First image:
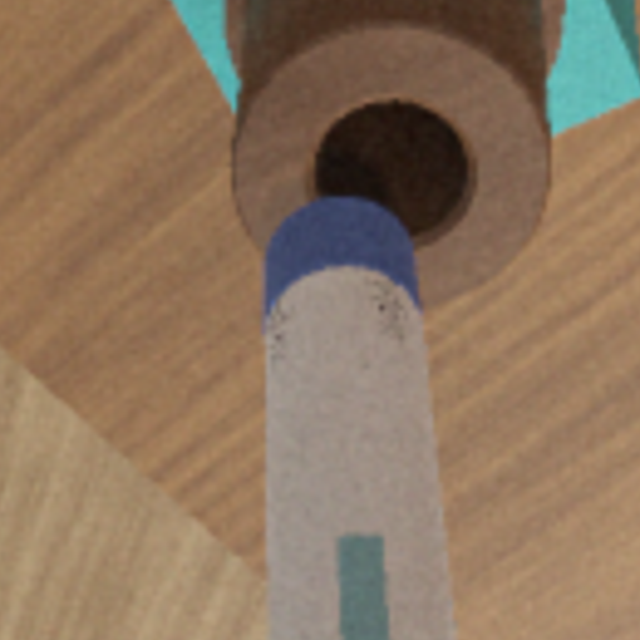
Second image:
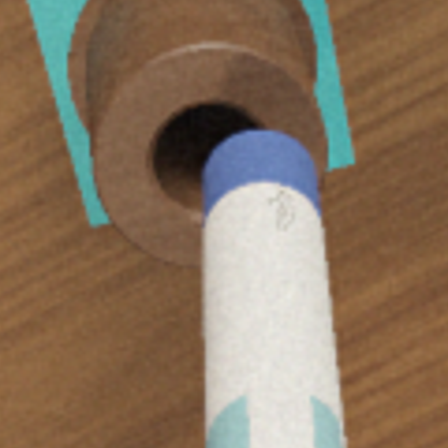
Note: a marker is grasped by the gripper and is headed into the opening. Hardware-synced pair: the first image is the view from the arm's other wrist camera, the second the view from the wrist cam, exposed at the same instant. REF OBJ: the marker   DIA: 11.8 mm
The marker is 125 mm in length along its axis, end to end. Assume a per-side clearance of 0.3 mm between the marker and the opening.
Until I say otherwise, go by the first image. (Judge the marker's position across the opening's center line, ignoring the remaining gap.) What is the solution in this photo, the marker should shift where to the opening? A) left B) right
B

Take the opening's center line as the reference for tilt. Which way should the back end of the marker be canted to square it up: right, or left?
It should be canted left.

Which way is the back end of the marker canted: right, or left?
It's canted right.

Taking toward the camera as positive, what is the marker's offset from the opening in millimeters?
-3 mm

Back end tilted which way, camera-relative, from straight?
Toward the camera.

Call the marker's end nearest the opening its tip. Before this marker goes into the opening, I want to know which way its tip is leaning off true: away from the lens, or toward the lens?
Away from the lens
